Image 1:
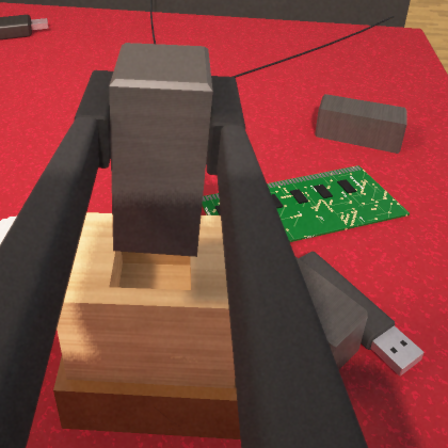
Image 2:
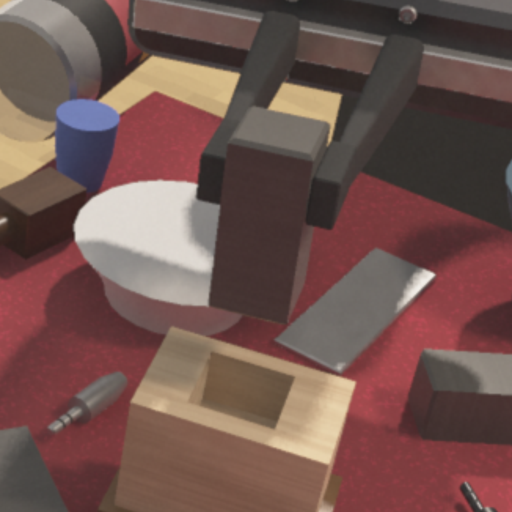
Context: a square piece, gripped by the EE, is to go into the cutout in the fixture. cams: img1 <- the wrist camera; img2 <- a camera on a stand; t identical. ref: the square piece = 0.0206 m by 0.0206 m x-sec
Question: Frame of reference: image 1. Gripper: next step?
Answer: Swing the square piece's upper end 3 degrees to the left, pivoting on its tip. Move the square piece 1.7 mm to the left and 10.2 mm away from the viewer. Then slide it straight in.
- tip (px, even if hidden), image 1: [157, 226]
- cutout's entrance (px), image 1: [152, 256]
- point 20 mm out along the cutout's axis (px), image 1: [149, 206]
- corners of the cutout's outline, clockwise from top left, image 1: [119, 227], [190, 229], [190, 290], [109, 287]
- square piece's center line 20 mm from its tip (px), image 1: [159, 166]
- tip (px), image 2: [256, 297]
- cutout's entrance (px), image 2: [242, 389]
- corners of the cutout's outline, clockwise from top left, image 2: [211, 351], [295, 376], [274, 429], [187, 402]
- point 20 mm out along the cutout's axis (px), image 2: [255, 328]
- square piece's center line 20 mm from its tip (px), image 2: [266, 231]
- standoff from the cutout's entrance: 22.2 mm
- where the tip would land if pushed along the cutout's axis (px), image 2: [242, 364]
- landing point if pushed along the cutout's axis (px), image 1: [159, 284]
